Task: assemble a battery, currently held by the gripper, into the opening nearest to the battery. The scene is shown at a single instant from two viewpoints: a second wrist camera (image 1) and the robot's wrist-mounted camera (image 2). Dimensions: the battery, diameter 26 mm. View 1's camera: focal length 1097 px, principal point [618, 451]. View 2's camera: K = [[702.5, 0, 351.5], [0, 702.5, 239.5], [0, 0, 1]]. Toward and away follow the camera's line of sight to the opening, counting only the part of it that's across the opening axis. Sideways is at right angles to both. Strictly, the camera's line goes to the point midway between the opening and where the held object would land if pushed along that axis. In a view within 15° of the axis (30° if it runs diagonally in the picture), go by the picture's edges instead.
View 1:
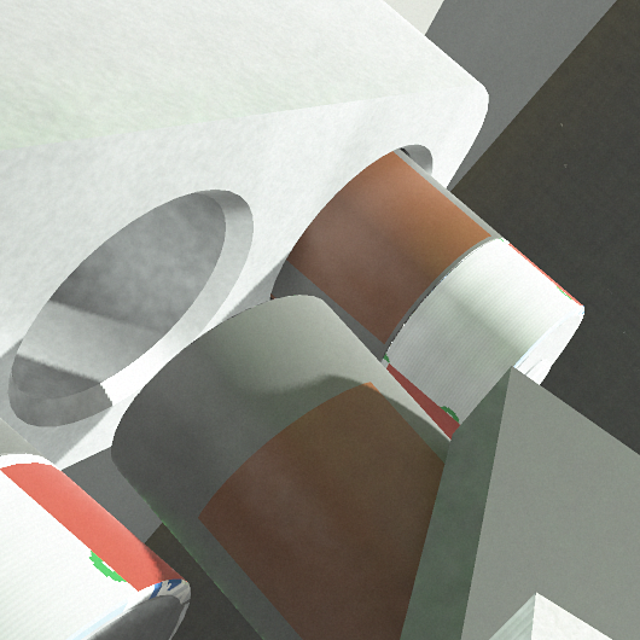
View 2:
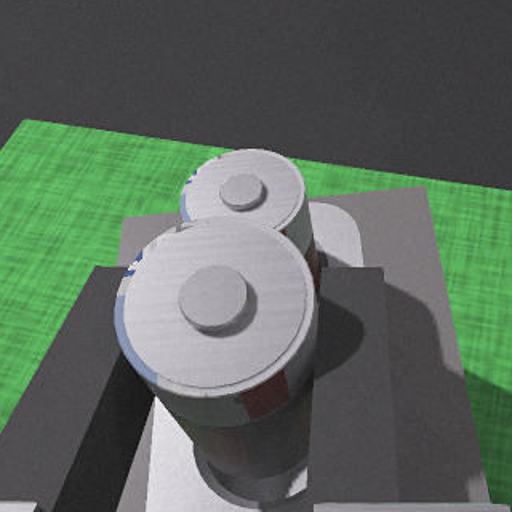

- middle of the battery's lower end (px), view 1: [225, 385]
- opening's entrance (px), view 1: [140, 311]
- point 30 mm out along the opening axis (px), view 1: [363, 505]
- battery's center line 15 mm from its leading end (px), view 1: [321, 493]
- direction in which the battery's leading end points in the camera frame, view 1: [-0.68, -0.73, 0.12]
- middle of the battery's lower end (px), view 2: [258, 409]
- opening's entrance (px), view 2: [267, 432]
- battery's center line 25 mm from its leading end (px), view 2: [240, 364]
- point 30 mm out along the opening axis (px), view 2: [240, 364]
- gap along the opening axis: 11.5 mm
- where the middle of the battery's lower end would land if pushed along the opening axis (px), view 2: [267, 432]
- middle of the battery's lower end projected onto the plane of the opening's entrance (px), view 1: [140, 311]
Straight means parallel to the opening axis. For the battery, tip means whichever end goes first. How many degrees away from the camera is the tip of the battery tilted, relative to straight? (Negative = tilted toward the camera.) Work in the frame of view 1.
4°
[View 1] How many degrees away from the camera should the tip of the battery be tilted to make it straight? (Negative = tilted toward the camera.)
-4°
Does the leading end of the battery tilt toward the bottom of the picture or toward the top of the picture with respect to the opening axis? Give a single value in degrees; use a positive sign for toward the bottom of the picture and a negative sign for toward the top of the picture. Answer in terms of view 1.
-7
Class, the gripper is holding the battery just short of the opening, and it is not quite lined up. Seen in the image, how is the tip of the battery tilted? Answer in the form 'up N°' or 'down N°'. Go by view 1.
up 7°
